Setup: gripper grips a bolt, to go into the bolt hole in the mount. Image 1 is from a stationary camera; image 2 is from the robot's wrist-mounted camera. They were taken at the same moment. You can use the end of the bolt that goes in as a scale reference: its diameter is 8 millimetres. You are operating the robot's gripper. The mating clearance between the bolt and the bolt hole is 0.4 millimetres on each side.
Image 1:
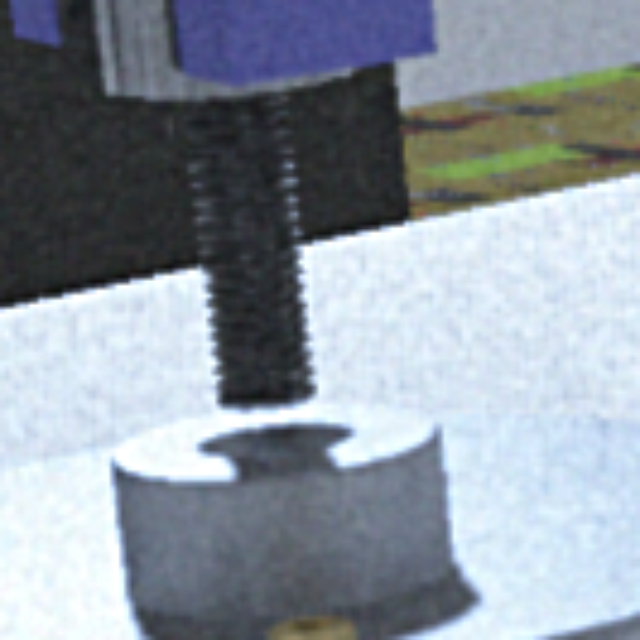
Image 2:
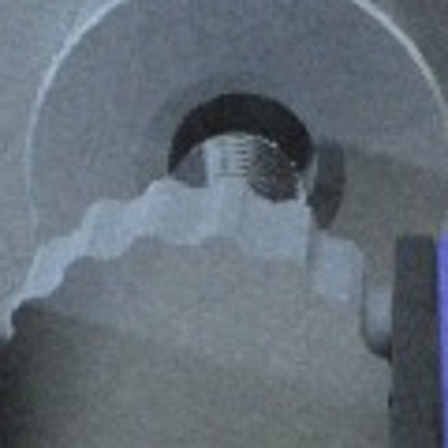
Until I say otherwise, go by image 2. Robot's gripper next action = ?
It's lined up and straight, so slide it straight in.
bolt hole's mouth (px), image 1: [275, 440]
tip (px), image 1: [266, 401]
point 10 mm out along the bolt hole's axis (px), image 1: [261, 310]
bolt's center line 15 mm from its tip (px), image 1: [245, 205]
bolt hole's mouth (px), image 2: [240, 173]
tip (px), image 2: [237, 197]
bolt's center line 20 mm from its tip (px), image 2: [209, 333]
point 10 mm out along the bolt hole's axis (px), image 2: [228, 233]
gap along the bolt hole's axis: 3 mm
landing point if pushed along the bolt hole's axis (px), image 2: [240, 179]
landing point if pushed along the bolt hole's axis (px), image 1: [271, 441]
